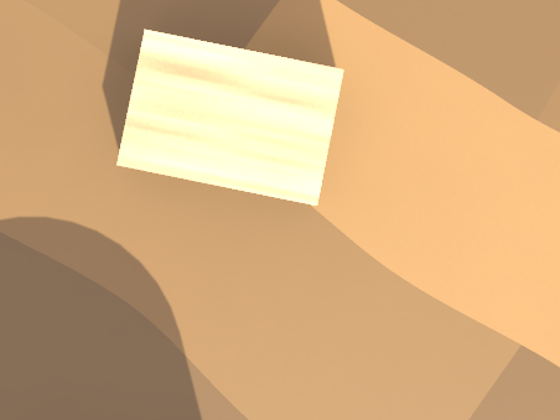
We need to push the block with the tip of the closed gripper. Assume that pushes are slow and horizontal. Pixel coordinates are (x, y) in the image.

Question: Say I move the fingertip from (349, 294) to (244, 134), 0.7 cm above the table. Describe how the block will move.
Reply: It slides, and turns counterclockwise by about 20° (seen from above).
